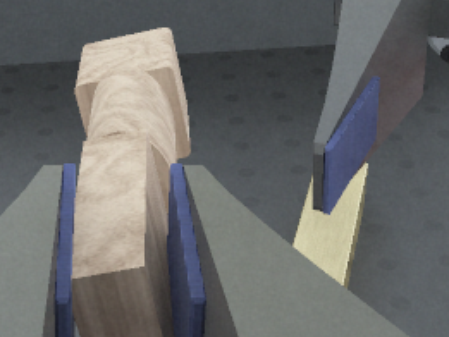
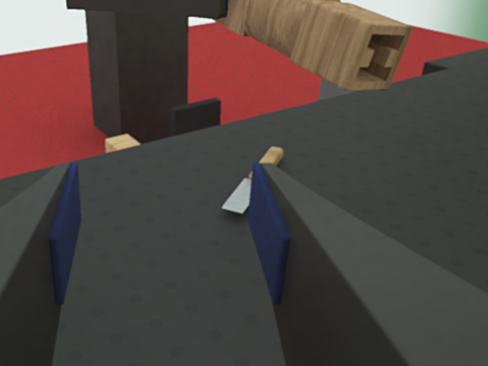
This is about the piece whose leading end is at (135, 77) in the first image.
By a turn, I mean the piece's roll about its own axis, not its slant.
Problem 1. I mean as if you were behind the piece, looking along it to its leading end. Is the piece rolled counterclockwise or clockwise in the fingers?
Counterclockwise
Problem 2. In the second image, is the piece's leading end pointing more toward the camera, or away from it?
Toward
